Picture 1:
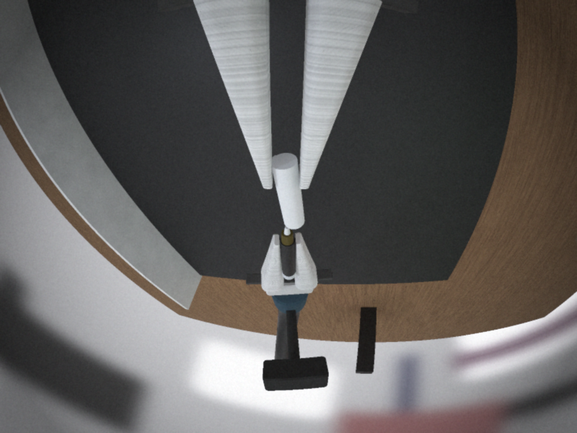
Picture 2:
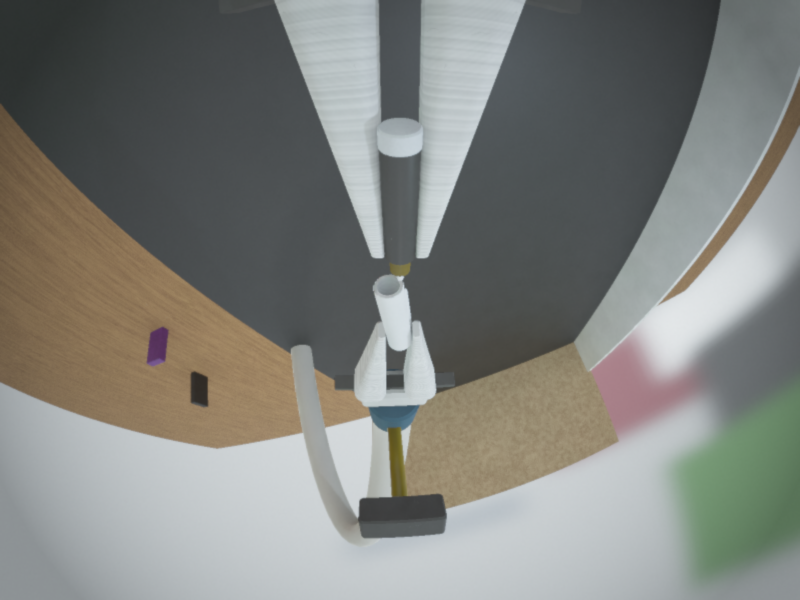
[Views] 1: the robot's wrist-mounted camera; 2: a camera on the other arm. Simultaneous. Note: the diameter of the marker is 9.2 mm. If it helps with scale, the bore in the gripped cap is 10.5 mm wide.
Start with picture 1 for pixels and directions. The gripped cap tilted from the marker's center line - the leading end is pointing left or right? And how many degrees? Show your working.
Leading end at (294, 221)
50 mm back along its center line: (284, 162)
If it were straight, that would be at (293, 159)
The difference has a component of 9.6 px left
At about 1.93 px/mm, that's 9.6 / 1.93 = 5.0 mm
Its back end leans asin(5.0 / 50) = 6° that way, so its leading end points right
So: 6 deg right

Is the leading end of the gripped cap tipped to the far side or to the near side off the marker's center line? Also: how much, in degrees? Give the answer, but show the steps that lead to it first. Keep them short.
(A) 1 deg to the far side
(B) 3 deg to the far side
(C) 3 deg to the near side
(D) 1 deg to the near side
If it were straight, the gripped cap would be seen about 40° from end-on
It's seen about 37° from end-on
Its back end leans 40 - 37 = 3° to the near side, so its leading end points to the far side
So: B
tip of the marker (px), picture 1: (286, 227)
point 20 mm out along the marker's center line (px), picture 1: (285, 207)
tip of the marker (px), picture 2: (400, 277)
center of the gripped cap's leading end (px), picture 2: (388, 285)
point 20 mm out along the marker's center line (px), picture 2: (400, 302)
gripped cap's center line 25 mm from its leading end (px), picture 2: (394, 315)
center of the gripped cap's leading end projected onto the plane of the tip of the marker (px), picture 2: (387, 277)
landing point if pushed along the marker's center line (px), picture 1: (294, 226)

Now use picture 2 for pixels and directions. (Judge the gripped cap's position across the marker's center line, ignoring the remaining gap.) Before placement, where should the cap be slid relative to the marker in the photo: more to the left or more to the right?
It should be slid more to the right.

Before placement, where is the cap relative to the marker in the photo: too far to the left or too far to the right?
It's too far to the left.

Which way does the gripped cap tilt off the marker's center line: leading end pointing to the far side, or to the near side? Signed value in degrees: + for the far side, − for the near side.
3
